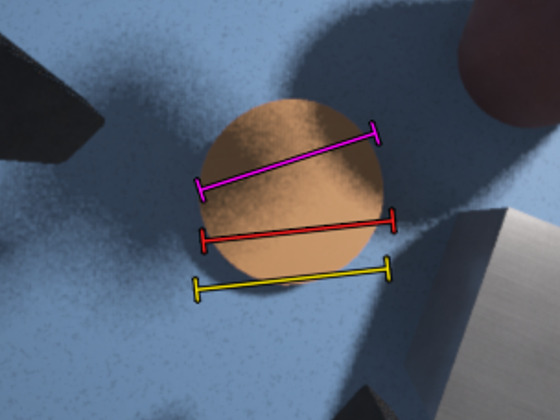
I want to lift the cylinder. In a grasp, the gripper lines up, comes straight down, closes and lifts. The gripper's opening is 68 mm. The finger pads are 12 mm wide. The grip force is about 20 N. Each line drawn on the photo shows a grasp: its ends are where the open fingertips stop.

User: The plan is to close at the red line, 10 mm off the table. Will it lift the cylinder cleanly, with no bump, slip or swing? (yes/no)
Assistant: yes
